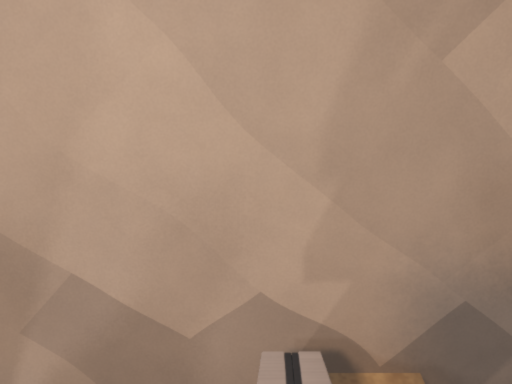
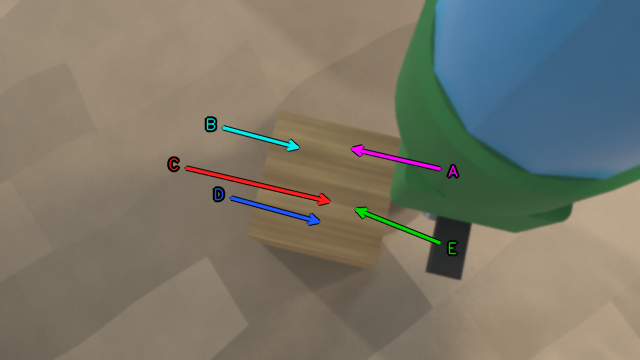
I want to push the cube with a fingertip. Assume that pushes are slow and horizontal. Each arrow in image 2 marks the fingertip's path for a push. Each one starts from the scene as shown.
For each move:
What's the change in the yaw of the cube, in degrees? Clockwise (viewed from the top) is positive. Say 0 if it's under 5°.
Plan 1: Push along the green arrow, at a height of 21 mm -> 0
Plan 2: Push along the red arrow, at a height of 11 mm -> 0
